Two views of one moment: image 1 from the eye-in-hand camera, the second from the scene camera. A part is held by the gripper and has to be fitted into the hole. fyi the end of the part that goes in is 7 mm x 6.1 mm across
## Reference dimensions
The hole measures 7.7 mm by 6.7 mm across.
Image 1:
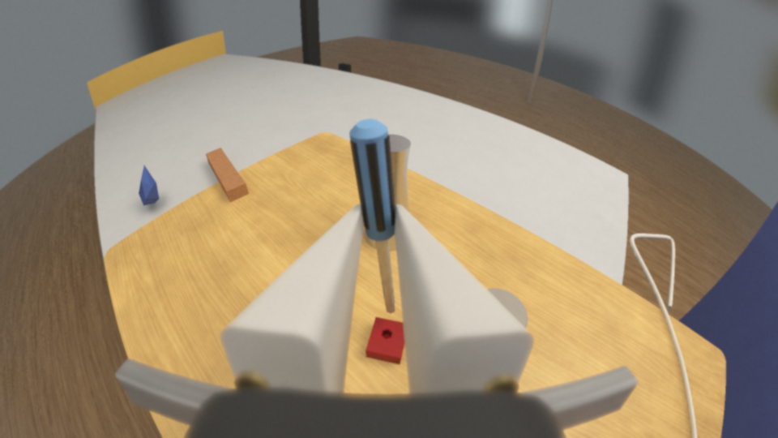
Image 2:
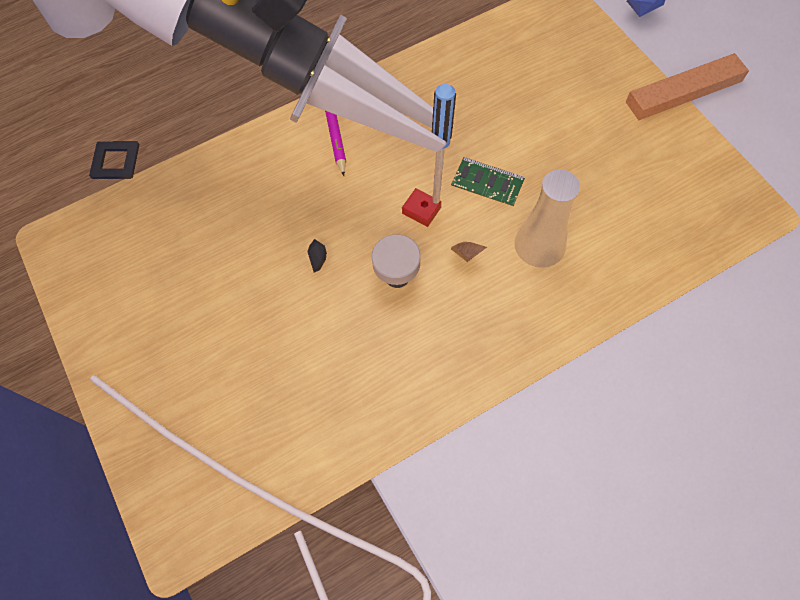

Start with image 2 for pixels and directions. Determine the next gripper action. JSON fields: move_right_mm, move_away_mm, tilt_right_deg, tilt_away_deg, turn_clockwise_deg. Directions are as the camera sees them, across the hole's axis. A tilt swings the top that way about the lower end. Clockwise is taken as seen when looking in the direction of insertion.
{"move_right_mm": -10.7, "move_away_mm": 5.6, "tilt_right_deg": -2, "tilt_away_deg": -6, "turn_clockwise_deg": 13}
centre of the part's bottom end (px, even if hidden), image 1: [390, 309]
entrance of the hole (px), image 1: [386, 333]
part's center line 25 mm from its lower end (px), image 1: [388, 290]
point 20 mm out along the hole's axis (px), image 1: [387, 320]
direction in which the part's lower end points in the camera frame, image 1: [0.07, 0.74, 0.66]
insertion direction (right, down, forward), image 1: [-0.03, 0.75, 0.66]
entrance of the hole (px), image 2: [424, 203]
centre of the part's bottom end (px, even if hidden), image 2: [435, 200]
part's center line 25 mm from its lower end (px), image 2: [437, 183]
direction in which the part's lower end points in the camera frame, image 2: [-0.01, 0.49, 0.87]
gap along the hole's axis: 14.5 mm
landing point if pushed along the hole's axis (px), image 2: [435, 209]
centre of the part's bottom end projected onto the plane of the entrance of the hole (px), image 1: [389, 319]
